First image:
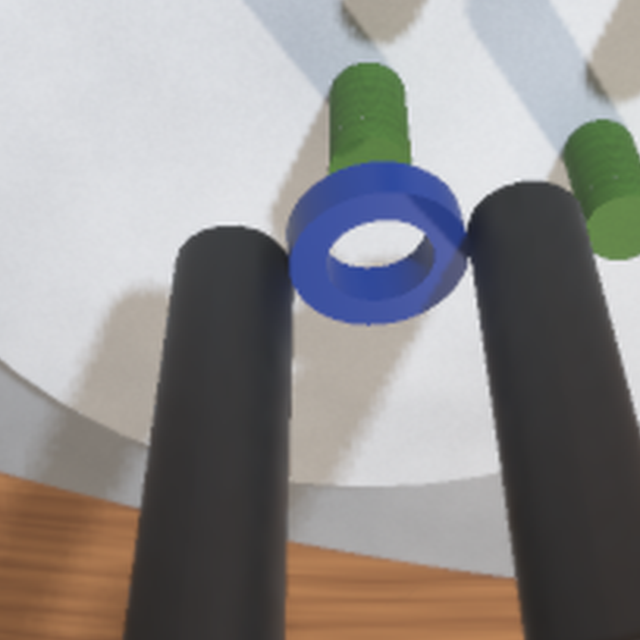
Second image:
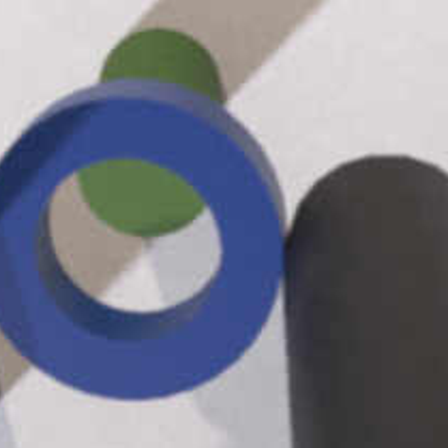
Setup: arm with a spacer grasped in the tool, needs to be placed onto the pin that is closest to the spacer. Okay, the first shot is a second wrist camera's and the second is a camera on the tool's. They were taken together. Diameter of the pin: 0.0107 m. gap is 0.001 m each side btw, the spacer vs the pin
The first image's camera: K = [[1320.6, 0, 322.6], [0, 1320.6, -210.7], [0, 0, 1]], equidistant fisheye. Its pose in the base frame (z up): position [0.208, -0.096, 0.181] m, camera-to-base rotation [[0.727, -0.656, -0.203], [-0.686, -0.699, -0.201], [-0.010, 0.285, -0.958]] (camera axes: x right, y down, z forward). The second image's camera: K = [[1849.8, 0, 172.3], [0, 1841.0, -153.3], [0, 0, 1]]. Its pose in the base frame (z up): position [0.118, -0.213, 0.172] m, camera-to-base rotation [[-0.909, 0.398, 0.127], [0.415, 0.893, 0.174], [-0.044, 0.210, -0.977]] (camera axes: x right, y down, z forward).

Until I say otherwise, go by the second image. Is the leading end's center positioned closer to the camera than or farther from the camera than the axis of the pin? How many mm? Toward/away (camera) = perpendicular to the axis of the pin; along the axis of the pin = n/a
closer, 1 mm
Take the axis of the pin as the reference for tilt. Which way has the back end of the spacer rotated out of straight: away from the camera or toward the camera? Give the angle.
Toward the camera, 6°
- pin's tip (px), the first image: [370, 172]
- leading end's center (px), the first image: [374, 228]
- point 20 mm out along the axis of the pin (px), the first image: [374, 266]
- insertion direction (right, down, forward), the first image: [0.01, -0.29, 0.96]
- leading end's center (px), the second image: [138, 224]
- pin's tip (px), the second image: [146, 173]
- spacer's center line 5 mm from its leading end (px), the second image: [128, 245]
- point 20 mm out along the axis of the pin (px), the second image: [129, 287]
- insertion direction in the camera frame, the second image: [0.04, -0.21, 0.98]
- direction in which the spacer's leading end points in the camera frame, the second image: [0.11, -0.09, 0.99]
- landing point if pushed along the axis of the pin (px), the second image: [147, 163]
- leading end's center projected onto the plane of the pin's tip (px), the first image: [371, 177]
